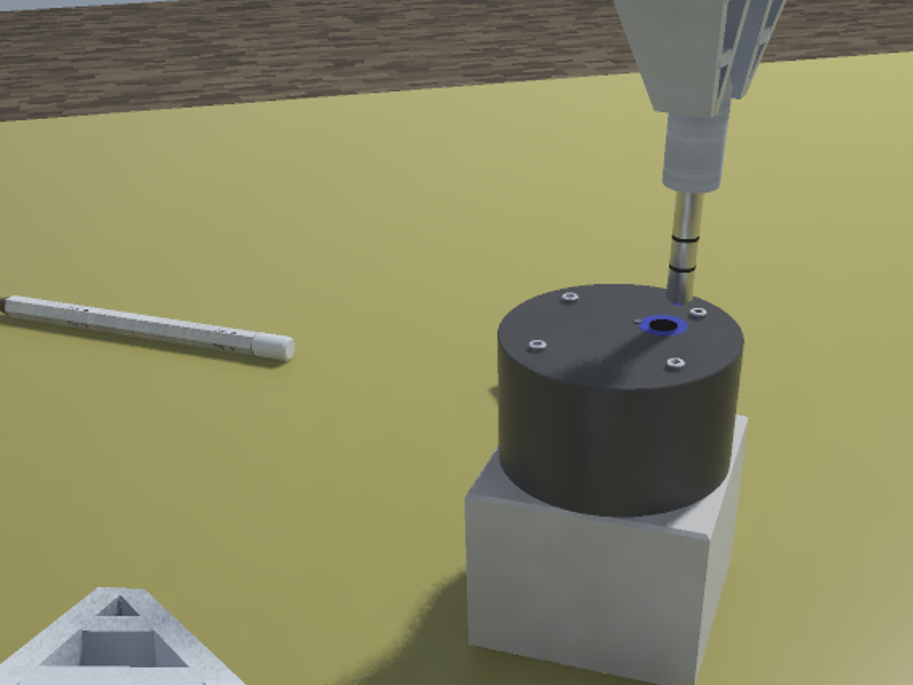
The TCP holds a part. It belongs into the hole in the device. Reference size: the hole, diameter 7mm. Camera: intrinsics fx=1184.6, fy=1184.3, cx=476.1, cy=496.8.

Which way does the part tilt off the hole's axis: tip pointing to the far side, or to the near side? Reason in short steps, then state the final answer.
Tip at (678, 301)
30 mm back along its center line: (691, 182)
If it were straight, that would be at (688, 179)
The difference has a component of 2.3 px to the near side
At about 1.42 px/mm, that's 2.3 / 1.42 = 1.6 mm
Its back end leans asin(1.6 / 30) = 3° that way, so its tip points to the far side
=> far side

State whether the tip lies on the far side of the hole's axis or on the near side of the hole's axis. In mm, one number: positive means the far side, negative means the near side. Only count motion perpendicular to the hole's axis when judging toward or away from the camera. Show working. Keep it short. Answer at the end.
Tip at (678, 301), hole at (663, 325)
Gap along the axis ≈ 5.4 mm
Pushed straight in, it lands at (677, 321)
Its miss has a component of 4.7 px to the far side
Scale that way ≈ 1.73 px/mm
Offset = 4.7 / 1.73 = 2.7 mm
=> 2.7

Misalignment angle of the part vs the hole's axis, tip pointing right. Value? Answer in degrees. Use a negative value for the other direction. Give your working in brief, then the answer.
Tip at (678, 301)
30 mm back along its center line: (691, 182)
If it were straight, that would be at (688, 179)
The difference has a component of 3.2 px right
At about 4.44 px/mm, that's 3.2 / 4.44 = 0.7 mm
Its back end leans asin(0.7 / 30) = 1° that way, so its tip points left
=> -1

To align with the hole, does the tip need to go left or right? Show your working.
Tip at (678, 301), hole at (663, 325)
Gap along the axis ≈ 5.4 mm
Pushed straight in, it lands at (677, 321)
Its miss has a component of 13.5 px right
Scale that way ≈ 4.14 px/mm
Offset = 13.5 / 4.14 = 3.3 mm
=> left

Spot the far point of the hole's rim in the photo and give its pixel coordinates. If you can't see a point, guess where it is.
(663, 319)

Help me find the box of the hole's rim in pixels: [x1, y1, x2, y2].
[648, 319, 677, 331]

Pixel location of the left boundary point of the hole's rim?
(648, 324)

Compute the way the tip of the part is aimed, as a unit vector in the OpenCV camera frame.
[0.01, 0.80, 0.60]

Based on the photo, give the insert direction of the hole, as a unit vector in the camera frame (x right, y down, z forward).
[0.02, 0.84, 0.55]

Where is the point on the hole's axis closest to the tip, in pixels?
(664, 305)
